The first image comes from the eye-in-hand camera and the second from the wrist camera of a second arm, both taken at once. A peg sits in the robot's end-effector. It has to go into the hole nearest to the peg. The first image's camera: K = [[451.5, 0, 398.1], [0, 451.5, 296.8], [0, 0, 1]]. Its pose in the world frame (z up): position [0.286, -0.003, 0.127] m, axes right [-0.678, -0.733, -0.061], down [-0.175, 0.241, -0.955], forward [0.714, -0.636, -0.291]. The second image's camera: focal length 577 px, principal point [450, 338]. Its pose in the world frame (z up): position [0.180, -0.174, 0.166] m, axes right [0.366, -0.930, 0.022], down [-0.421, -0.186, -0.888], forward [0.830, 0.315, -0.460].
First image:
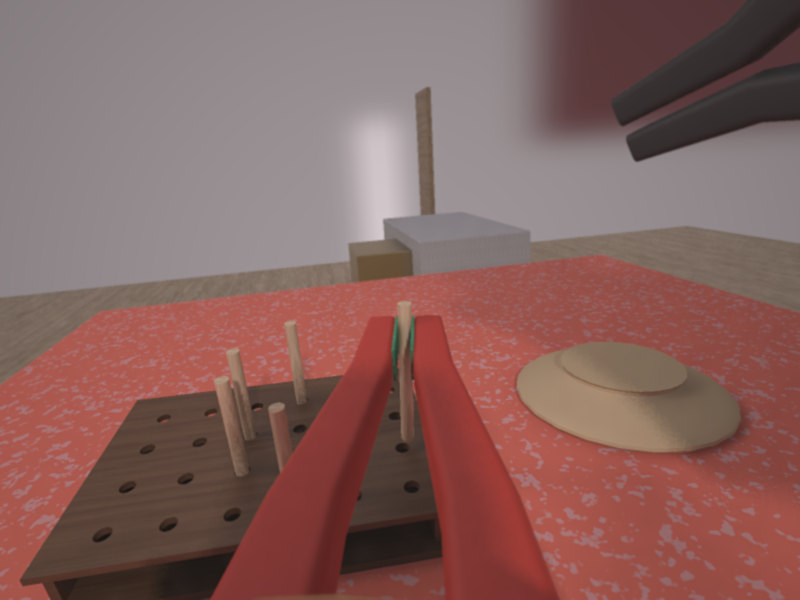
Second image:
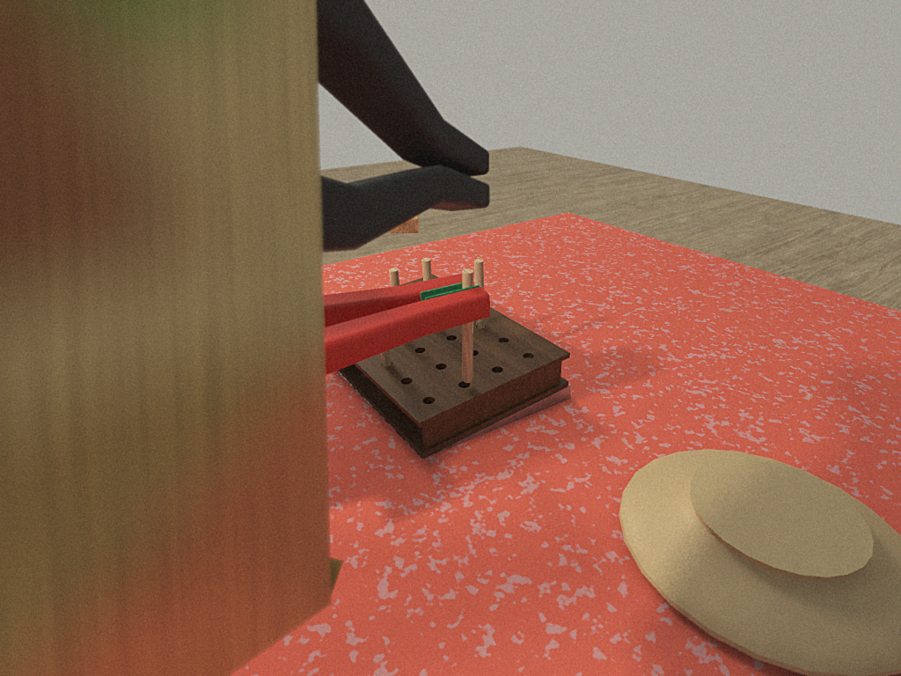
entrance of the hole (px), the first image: [402, 447]
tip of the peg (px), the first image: [407, 440]
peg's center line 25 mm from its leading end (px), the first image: [406, 383]
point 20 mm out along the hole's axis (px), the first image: [400, 403]
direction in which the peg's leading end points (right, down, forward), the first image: [0.03, 0.94, 0.34]
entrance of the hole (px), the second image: [464, 384]
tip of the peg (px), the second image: [467, 382]
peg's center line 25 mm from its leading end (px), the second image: [467, 335]
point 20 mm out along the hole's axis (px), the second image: [462, 348]
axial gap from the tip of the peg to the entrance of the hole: 2 mm
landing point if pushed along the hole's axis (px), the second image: [467, 386]
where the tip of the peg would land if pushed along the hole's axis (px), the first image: [407, 446]

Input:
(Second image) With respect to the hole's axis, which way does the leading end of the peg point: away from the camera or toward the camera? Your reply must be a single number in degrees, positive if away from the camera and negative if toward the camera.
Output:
0

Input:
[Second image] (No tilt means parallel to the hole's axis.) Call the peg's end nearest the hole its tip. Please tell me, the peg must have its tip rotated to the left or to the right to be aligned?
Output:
To the right.

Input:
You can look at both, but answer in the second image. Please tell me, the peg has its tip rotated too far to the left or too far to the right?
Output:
Too far to the left.

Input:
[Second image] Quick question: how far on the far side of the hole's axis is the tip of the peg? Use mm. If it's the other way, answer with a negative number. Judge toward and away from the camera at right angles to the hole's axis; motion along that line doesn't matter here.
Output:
-2

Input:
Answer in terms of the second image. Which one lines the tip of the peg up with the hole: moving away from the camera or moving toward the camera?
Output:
away
